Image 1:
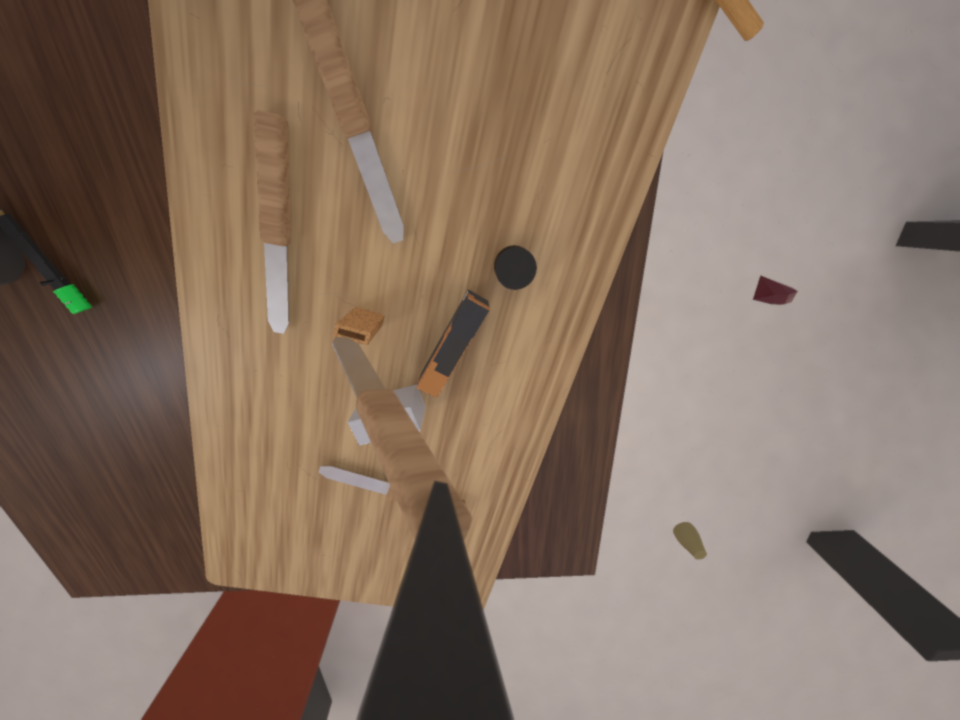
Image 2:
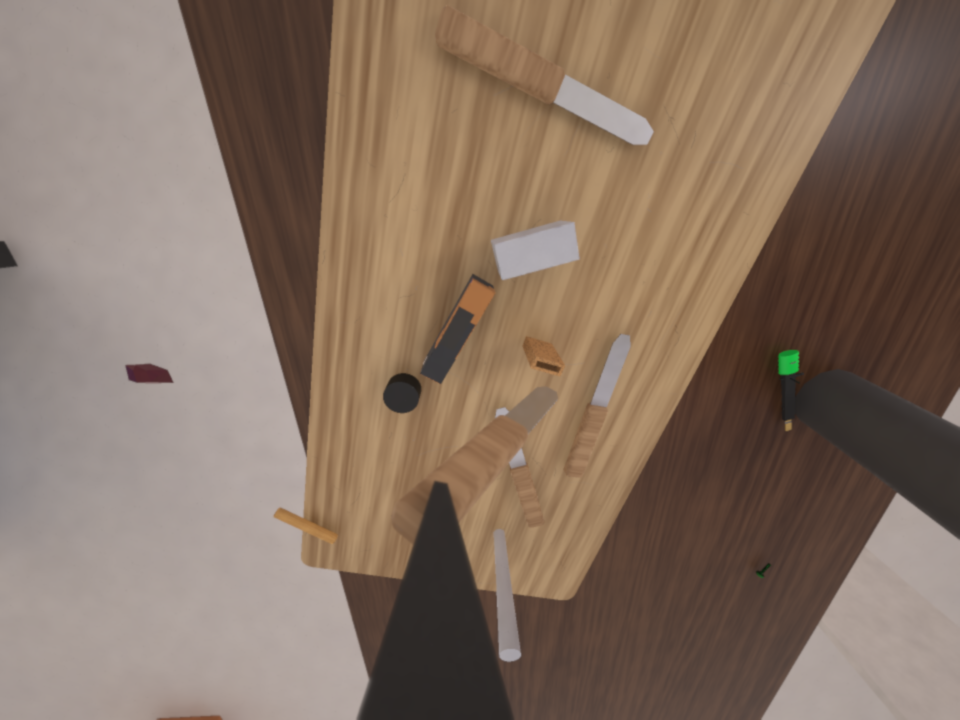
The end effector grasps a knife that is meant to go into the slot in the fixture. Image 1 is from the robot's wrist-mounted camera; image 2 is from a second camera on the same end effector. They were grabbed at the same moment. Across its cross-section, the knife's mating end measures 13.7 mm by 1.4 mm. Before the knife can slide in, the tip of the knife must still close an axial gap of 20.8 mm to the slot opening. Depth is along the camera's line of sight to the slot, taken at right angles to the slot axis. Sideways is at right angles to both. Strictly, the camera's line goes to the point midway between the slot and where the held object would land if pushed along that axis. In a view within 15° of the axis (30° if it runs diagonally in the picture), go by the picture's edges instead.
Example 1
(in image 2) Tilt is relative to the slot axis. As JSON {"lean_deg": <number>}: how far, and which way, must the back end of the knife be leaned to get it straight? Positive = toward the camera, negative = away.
{"lean_deg": -22}

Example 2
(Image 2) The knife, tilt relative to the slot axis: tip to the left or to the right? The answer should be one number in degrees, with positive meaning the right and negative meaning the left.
22

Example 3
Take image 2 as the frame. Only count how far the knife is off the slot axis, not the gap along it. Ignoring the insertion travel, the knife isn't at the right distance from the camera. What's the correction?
Bring it closer to the camera.

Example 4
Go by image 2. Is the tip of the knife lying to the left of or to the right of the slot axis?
Left

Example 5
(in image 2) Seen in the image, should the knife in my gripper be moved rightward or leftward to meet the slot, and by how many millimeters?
Rightward, 4.3 mm
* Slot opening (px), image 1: (351, 334)
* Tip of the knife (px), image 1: (342, 337)
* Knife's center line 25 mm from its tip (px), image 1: (353, 358)
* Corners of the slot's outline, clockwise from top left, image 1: (338, 327), (365, 335), (364, 341), (337, 334)
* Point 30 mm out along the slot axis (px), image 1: (333, 353)
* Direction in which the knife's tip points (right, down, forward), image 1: [-0.51, -0.47, 0.72]
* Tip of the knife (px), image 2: (551, 389)
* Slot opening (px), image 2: (548, 366)
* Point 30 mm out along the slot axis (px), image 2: (559, 388)
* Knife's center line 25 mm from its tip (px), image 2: (537, 403)
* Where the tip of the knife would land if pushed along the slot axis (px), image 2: (544, 374)
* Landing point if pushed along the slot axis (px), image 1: (353, 326)

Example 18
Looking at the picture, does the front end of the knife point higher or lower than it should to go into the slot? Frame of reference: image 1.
higher

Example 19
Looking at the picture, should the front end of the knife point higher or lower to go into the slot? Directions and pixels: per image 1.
lower
